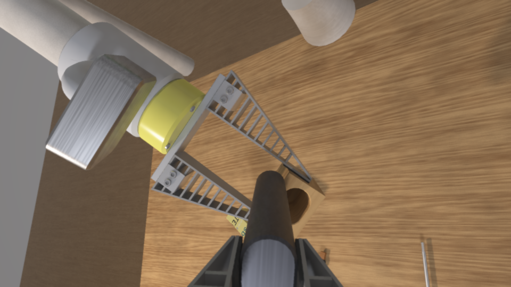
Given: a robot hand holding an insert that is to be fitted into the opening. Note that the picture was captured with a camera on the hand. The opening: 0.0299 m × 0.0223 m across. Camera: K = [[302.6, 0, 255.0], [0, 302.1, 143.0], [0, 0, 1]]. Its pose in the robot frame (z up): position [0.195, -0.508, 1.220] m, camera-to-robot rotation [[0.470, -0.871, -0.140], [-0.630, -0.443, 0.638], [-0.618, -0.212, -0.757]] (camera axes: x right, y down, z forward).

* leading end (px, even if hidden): (270, 189)
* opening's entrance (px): (292, 206)
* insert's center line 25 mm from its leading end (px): (269, 199)
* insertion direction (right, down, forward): [0.02, -0.15, 0.99]
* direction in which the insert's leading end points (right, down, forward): [0.06, -0.12, 0.99]
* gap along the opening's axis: 0.0030 m
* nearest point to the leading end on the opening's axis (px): (292, 207)
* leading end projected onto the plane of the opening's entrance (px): (270, 188)

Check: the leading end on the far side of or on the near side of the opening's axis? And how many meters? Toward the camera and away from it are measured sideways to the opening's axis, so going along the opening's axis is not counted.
near side, 0.0174 m

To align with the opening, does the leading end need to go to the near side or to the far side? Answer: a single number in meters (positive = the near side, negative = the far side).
-0.0174

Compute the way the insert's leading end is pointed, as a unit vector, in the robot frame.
[0.00, 0.65, -0.76]

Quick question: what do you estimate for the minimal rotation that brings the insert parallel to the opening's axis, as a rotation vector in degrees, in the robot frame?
[3, 0, 0]

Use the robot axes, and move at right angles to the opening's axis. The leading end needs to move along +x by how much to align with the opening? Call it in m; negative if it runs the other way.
-0.0046

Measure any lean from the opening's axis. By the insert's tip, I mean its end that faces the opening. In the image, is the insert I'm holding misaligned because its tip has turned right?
Yes

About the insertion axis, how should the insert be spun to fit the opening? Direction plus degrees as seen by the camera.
CW 30.5°

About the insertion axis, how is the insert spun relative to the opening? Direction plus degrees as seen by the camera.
CCW 30.5°

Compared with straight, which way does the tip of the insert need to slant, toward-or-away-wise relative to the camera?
Toward the camera

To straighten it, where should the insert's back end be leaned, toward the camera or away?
It should be leaned away from the camera.
